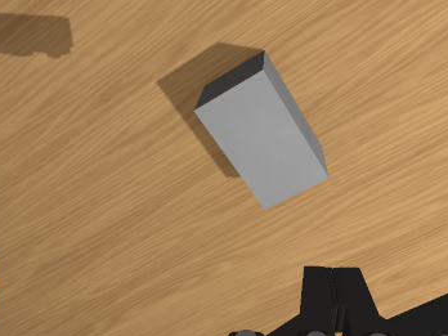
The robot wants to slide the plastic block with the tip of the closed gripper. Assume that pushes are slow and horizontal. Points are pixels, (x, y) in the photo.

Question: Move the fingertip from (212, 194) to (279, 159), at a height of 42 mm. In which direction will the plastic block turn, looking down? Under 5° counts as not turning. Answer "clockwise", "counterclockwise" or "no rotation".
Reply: counterclockwise
